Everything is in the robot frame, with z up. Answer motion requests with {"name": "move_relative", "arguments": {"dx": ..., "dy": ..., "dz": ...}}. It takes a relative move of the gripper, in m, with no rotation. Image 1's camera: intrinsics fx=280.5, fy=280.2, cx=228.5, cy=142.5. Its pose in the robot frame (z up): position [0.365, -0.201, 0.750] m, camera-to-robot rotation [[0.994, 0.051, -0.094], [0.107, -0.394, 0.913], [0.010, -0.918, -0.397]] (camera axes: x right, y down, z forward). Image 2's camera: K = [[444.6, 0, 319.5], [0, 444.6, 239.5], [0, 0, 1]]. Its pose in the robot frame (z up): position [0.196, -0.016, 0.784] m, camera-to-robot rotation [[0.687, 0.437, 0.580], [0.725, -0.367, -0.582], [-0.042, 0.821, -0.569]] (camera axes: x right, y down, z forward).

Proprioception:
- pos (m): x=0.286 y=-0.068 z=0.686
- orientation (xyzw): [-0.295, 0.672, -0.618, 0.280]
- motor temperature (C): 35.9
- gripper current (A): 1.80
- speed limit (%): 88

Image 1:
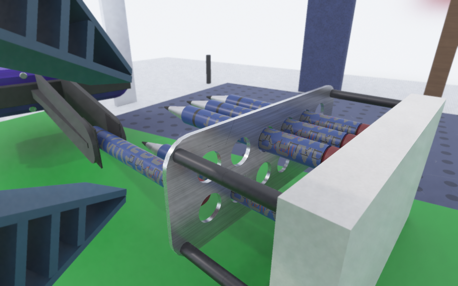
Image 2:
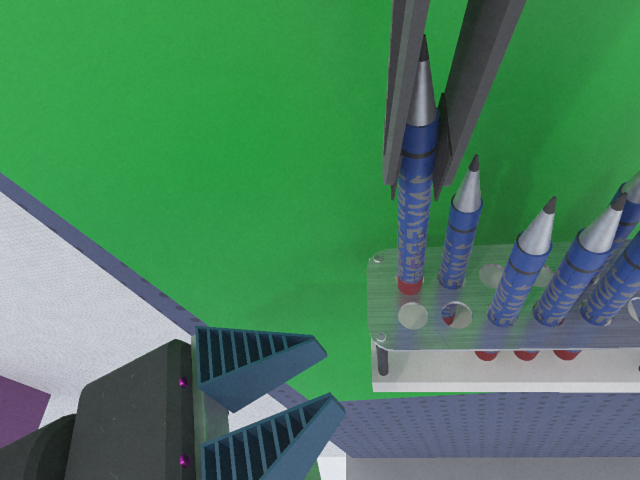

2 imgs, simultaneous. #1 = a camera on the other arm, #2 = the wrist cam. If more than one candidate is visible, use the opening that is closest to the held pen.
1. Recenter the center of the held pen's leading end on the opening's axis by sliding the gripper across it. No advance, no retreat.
{"name": "move_relative", "arguments": {"dx": 0.000, "dy": 0.000, "dz": -0.004}}
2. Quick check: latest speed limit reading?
88%
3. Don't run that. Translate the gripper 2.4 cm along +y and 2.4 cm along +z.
{"name": "move_relative", "arguments": {"dx": 0.000, "dy": 0.024, "dz": 0.024}}
